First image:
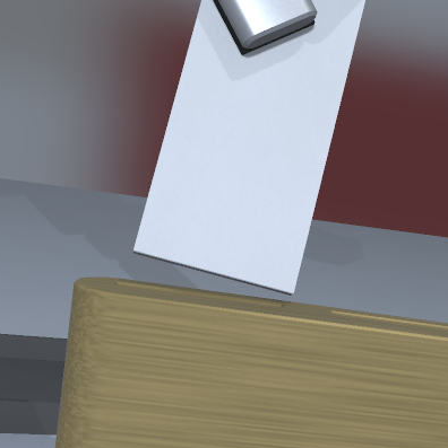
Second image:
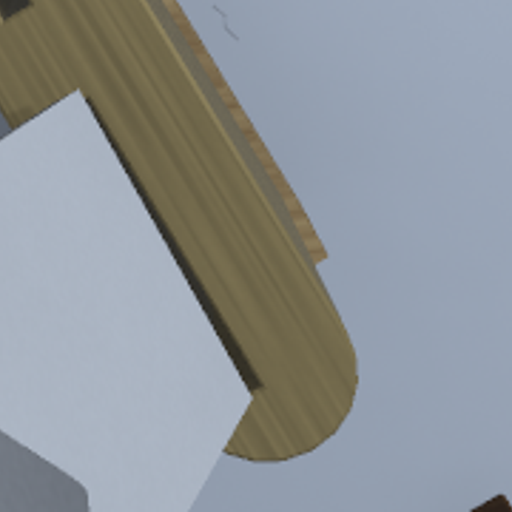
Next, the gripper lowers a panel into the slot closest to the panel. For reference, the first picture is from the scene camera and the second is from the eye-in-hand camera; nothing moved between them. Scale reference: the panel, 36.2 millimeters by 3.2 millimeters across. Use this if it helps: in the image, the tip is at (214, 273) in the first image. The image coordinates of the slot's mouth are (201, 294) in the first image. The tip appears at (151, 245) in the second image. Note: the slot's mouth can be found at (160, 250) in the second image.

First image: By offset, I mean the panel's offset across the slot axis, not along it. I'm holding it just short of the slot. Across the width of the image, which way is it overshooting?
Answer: To the right.
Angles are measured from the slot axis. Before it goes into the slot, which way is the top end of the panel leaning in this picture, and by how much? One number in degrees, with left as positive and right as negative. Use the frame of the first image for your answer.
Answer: -6°
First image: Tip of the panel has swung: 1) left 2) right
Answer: 1
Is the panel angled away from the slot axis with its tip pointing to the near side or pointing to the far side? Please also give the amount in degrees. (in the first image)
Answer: near side, 18°
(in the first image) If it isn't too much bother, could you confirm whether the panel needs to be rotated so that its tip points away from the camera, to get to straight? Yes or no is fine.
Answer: Yes
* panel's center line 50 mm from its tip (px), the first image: (267, 67)
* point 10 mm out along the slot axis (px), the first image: (207, 250)
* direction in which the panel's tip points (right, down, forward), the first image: [-0.22, 0.96, -0.14]
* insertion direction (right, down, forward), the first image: [-0.17, 0.97, 0.19]
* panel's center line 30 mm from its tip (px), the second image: (52, 352)
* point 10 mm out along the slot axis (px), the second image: (164, 278)
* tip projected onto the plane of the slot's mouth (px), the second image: (150, 232)
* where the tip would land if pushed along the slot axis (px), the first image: (211, 296)
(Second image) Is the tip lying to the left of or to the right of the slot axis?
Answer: left
